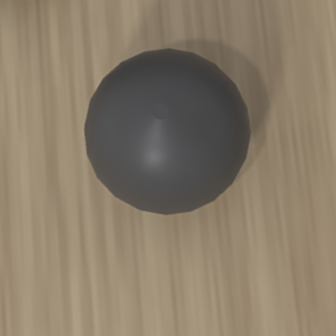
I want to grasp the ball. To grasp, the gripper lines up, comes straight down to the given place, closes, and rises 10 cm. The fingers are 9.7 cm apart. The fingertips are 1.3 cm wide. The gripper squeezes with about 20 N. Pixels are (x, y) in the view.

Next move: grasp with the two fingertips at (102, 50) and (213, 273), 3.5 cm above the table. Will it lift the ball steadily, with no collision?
Yes
